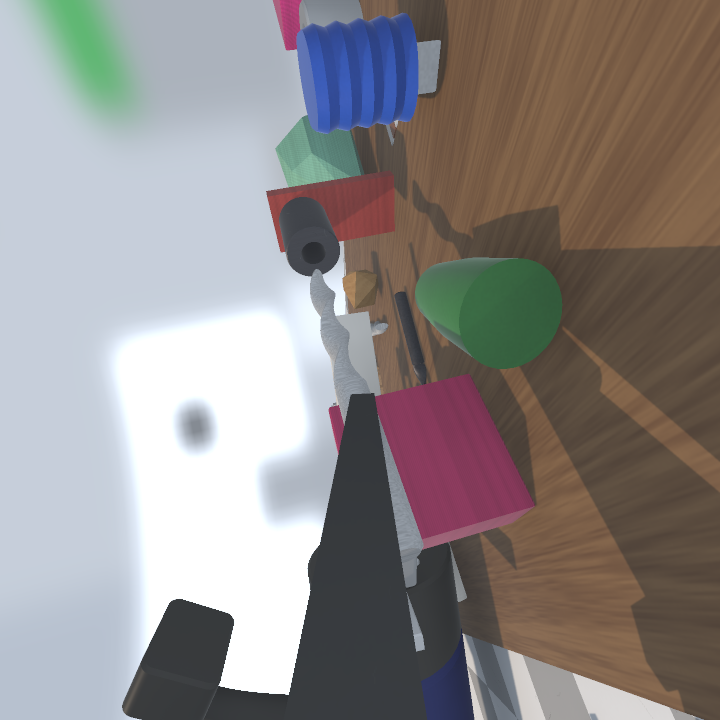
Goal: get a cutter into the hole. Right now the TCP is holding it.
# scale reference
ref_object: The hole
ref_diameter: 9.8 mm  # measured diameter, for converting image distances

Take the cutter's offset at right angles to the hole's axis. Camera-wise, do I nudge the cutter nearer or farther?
nearer
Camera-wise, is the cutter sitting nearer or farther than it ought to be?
farther
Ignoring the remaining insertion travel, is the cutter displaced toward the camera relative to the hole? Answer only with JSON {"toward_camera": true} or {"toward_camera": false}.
{"toward_camera": false}
